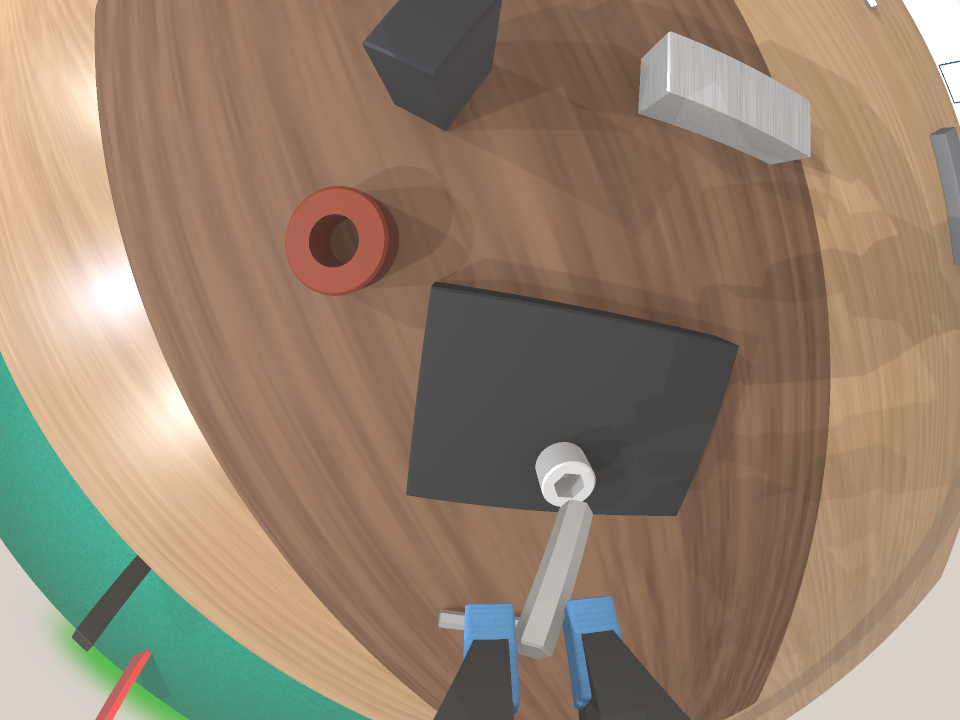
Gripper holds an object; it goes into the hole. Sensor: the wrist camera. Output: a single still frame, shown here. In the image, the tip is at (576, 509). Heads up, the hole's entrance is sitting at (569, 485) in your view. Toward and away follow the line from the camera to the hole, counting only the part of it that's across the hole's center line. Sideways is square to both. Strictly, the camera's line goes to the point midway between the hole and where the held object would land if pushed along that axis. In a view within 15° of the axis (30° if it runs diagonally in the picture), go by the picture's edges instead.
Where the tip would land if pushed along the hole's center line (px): (568, 486)

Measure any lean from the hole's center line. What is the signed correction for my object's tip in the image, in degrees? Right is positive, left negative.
-27°

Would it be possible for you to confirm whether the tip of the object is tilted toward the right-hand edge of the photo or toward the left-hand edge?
It is tilted toward the right-hand edge.

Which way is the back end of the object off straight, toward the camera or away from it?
Away from the camera, by 2°.

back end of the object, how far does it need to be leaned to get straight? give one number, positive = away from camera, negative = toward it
-2°

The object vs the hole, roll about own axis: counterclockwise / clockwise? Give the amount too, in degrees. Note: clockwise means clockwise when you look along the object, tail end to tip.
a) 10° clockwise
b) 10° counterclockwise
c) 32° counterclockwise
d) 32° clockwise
b

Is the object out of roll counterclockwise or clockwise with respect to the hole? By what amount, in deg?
Counterclockwise, 10°
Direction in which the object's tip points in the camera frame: [0.38, -0.45, 0.81]
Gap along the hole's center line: 0.0092 m
